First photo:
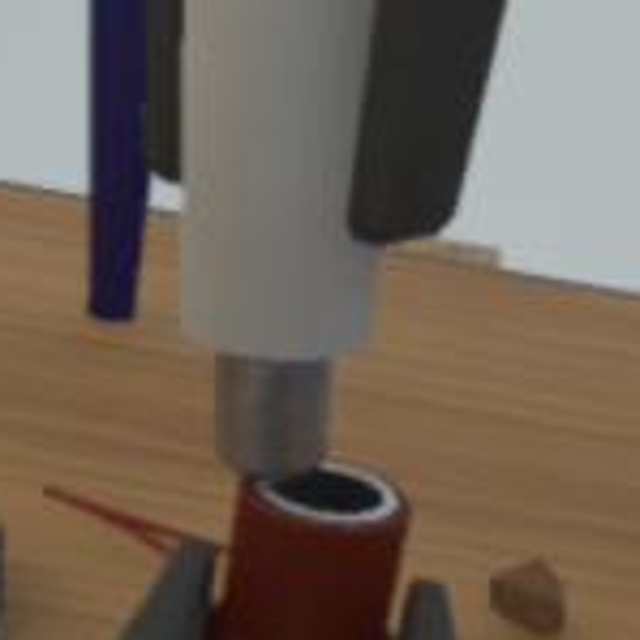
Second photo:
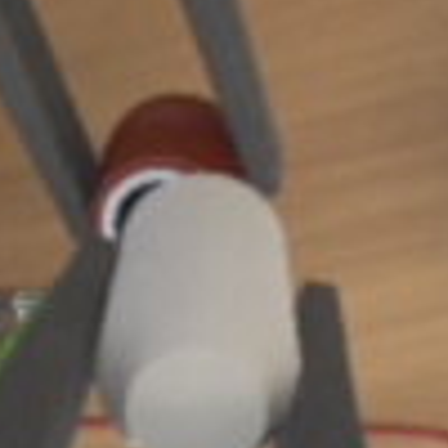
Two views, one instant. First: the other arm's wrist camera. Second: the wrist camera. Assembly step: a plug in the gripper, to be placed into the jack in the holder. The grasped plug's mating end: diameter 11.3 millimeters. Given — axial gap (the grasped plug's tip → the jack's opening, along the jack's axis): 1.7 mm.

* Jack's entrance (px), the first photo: (326, 490)
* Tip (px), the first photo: (269, 466)
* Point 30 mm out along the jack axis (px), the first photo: (379, 184)
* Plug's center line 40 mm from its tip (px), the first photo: (291, 28)
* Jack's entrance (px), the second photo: (161, 226)
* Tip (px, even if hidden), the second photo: (205, 214)
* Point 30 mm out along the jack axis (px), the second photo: (128, 335)
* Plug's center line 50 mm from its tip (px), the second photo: (197, 389)
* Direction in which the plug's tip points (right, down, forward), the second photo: [-0.03, -0.40, 0.92]
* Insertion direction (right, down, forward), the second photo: [0.04, -0.46, 0.89]
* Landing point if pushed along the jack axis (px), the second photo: (206, 209)
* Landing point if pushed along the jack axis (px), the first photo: (267, 481)
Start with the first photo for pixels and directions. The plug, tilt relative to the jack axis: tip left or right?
Right
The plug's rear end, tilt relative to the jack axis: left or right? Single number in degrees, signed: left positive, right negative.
5
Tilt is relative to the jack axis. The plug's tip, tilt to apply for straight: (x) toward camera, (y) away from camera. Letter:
x
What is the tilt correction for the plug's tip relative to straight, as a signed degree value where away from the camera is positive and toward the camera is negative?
-2°
